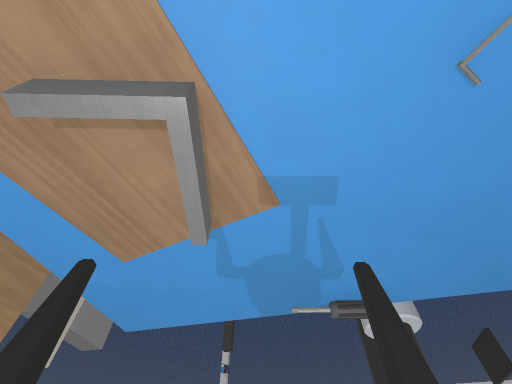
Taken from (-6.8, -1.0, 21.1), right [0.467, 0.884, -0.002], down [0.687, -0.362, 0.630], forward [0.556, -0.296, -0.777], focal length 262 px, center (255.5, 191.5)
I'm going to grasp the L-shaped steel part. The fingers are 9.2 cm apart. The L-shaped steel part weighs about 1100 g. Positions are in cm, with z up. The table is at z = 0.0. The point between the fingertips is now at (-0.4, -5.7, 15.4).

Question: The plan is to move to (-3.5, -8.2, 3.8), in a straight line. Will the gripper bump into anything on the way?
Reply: No.

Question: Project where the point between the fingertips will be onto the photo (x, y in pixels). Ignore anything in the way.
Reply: (183, 100)

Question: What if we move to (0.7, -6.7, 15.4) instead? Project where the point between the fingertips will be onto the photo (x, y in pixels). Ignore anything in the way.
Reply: (218, 285)

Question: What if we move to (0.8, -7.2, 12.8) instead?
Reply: (215, 239)

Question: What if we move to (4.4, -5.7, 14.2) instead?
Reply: (279, 295)

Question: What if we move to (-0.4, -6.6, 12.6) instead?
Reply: (214, 216)

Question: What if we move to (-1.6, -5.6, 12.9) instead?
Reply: (215, 193)

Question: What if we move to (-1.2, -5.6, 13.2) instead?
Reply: (221, 205)

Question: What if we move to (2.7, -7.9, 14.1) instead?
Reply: (222, 287)
